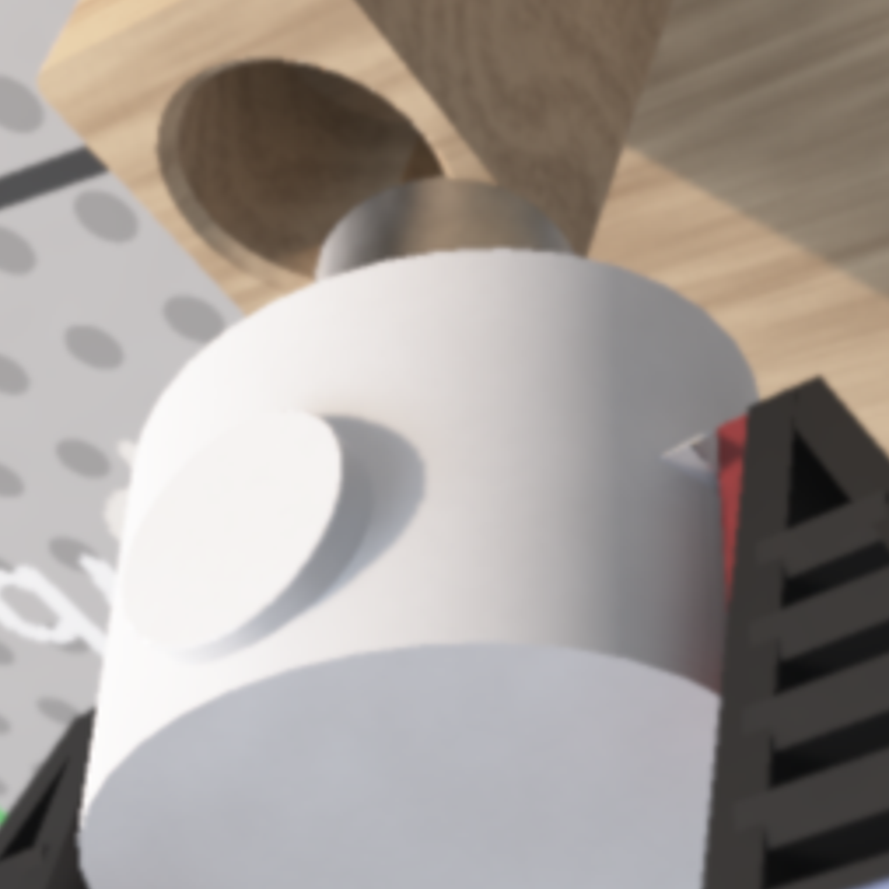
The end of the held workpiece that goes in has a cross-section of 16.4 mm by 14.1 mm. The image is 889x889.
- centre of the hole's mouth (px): [307, 188]
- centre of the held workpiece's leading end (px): [447, 277]
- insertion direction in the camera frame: [0.29, -0.83, 0.48]
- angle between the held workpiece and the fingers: 0.0°
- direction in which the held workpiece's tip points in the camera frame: [0.04, -0.82, 0.56]
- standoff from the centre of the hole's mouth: 1.9 mm
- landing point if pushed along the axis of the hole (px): [456, 252]
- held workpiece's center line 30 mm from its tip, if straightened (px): [275, 731]
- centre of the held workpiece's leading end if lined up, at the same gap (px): [297, 213]
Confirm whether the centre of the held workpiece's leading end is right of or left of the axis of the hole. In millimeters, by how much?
right, 8.8 mm
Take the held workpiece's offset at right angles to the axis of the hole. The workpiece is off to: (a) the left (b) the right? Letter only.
b
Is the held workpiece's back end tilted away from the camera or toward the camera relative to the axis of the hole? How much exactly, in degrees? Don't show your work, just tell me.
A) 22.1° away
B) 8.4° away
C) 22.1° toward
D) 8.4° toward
D
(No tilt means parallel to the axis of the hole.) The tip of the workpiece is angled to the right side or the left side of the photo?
It is angled to the left side.
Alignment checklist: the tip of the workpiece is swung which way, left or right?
left
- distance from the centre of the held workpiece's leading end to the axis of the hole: 8.8 mm
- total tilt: 14.8°
